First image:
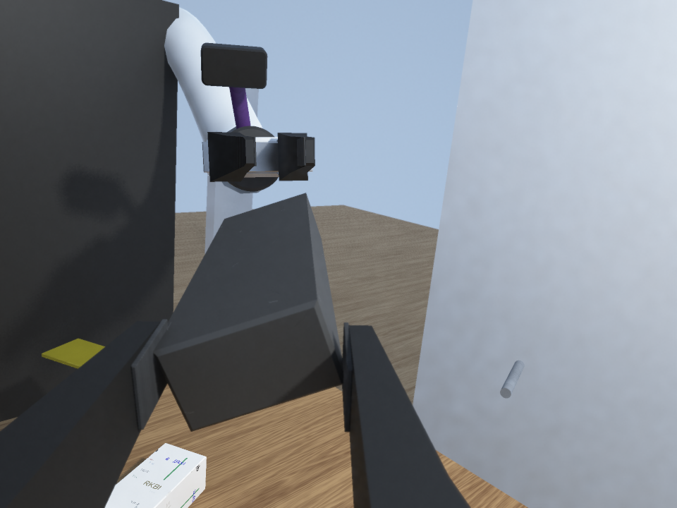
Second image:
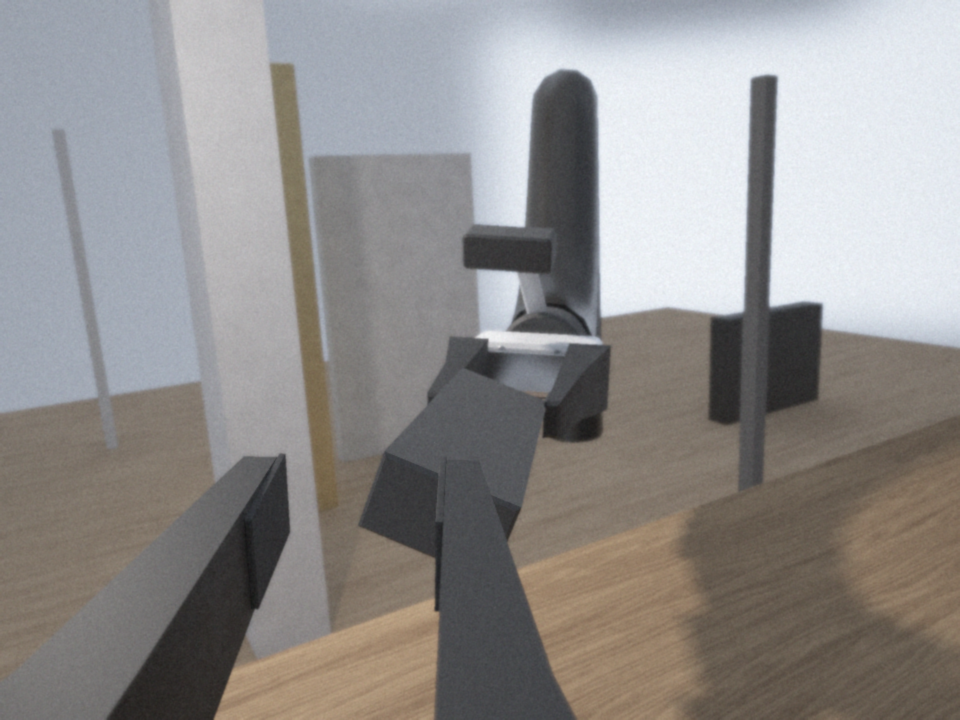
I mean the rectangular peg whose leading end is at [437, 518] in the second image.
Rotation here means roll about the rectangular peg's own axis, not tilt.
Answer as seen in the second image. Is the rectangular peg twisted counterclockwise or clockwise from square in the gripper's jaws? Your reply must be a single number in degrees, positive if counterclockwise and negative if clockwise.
-19

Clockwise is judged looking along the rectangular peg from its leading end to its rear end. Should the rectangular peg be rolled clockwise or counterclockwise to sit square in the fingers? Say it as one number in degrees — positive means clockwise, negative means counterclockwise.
-19

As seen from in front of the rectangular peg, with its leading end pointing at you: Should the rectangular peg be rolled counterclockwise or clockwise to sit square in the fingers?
Counterclockwise
